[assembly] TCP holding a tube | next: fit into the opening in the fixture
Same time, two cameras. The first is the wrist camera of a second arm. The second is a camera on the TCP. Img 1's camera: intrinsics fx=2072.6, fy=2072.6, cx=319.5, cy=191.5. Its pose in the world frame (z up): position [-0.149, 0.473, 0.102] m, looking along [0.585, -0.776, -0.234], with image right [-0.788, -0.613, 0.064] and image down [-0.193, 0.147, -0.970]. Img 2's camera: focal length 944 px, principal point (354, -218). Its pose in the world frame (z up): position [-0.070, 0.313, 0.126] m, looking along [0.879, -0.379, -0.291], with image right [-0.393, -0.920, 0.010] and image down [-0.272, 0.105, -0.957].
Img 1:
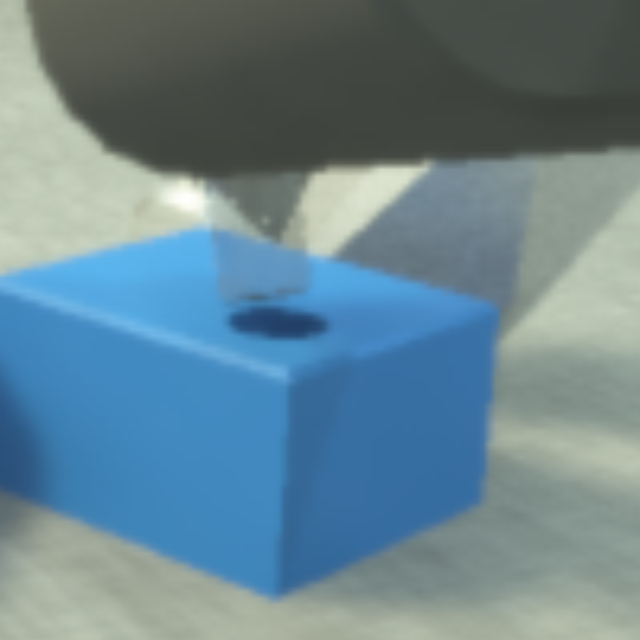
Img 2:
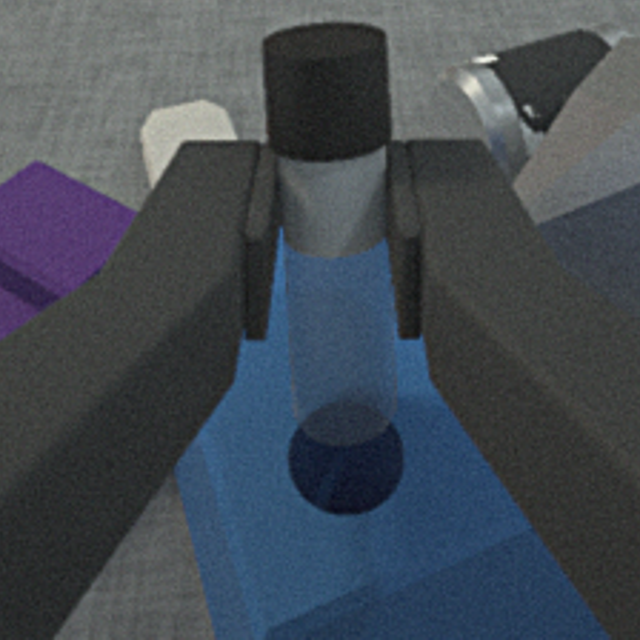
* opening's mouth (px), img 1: (277, 323)
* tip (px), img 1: (266, 296)
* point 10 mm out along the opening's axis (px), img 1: (282, 243)
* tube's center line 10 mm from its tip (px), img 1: (255, 215)
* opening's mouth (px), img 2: (346, 455)
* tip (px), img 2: (346, 411)
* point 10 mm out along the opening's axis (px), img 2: (347, 383)
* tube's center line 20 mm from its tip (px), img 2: (335, 230)
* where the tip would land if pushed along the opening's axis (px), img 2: (345, 429)
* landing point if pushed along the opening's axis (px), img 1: (265, 316)
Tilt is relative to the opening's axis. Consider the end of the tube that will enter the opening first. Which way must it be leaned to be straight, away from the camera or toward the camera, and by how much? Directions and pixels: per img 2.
Away from the camera, 16.1°
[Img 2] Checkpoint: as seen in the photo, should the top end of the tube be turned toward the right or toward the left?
right
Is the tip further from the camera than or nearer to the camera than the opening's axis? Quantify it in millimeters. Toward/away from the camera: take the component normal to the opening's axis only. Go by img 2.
2.9 mm further
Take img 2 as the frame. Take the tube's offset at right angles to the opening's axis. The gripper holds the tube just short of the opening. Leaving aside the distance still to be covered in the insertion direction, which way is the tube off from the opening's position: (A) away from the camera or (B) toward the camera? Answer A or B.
A
